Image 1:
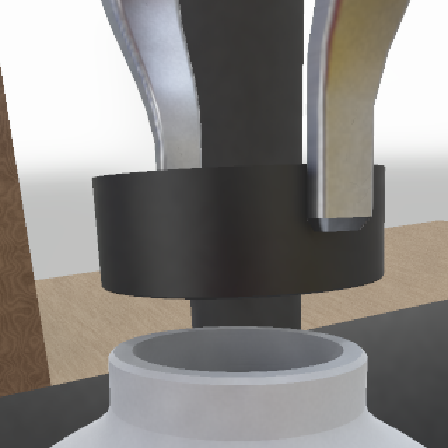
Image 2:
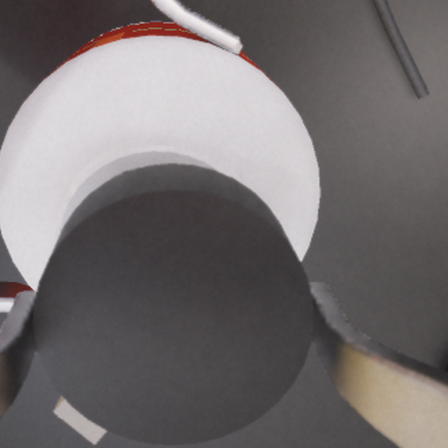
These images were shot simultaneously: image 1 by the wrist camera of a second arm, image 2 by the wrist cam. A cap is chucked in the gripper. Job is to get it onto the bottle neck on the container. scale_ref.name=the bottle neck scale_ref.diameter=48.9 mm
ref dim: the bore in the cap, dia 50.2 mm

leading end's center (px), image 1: (242, 278)
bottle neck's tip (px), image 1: (238, 347)
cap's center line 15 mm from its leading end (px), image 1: (239, 198)
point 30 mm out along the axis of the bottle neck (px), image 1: (238, 185)
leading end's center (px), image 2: (172, 280)
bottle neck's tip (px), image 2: (157, 245)
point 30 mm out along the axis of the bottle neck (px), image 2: (156, 309)
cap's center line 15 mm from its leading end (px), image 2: (173, 313)
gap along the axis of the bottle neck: 13 mm
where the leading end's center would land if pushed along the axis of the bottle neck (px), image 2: (171, 255)
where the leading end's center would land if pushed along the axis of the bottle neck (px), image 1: (241, 342)
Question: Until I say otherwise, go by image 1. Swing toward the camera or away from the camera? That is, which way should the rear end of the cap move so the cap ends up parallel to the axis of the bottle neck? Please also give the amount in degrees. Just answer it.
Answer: away, 1 degree
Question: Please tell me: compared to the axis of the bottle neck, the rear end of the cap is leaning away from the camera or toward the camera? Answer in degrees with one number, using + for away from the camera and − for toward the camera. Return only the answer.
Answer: -1
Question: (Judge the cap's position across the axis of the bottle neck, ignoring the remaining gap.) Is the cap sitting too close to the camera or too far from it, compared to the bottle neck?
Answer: Too far
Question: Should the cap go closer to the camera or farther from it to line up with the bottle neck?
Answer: Closer
